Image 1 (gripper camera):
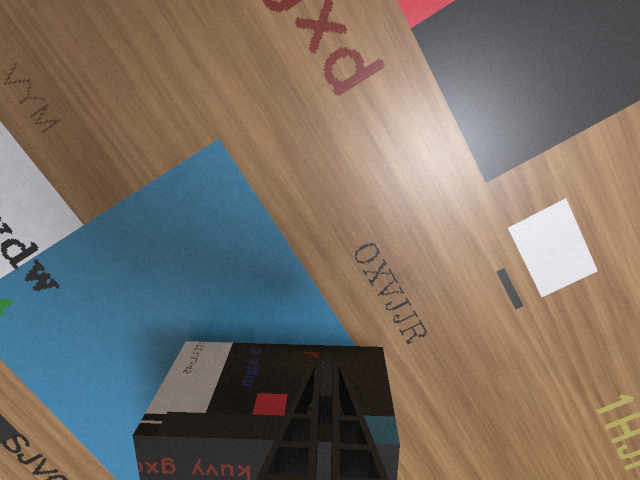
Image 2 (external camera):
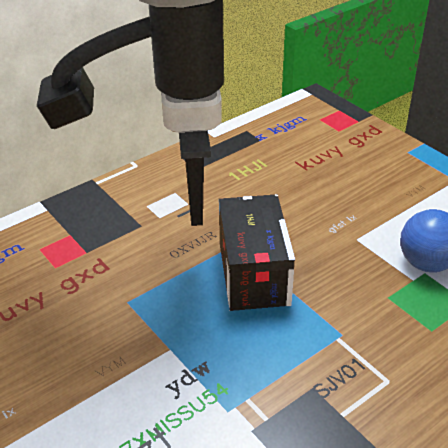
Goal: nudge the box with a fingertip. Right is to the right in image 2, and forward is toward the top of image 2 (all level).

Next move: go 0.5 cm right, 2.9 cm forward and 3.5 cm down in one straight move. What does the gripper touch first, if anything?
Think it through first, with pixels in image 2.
Path of the gripper's tip: [196, 222] to [204, 230]
Height above the table: 5.0 cm to 1.5 cm
Nothing is in the way.
Answer: Nothing
